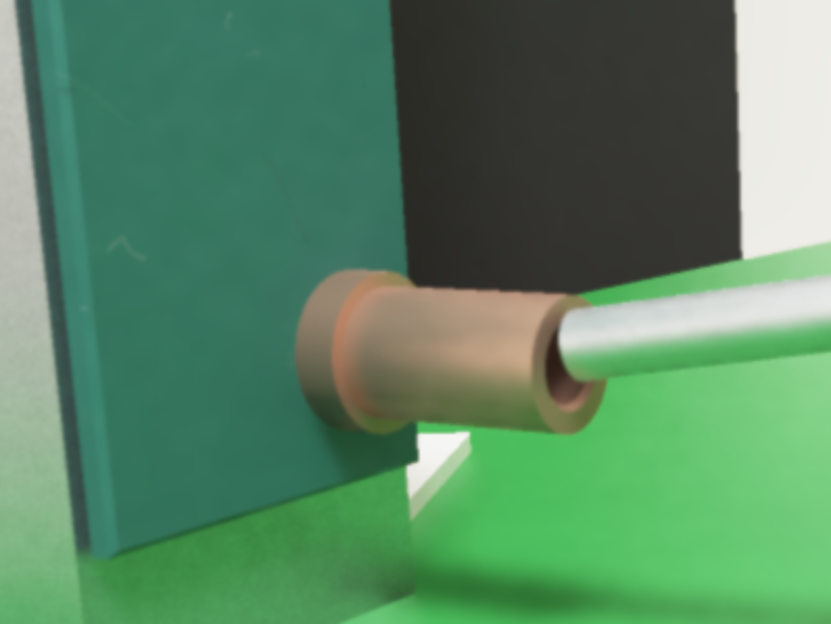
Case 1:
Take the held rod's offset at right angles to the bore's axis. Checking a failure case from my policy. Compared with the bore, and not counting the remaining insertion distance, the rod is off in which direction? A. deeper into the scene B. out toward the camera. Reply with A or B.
B
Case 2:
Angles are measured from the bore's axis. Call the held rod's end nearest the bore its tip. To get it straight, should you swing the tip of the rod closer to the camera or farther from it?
farther
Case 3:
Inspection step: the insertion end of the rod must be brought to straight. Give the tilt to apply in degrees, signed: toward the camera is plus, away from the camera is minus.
-3°
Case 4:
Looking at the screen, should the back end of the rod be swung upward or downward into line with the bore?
downward
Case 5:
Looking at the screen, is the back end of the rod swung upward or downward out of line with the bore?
upward
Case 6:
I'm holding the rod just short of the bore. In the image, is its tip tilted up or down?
Down
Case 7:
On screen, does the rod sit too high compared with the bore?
Yes
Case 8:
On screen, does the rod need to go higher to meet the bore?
No
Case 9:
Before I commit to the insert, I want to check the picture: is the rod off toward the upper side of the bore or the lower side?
It's off toward the upper side in the picture.
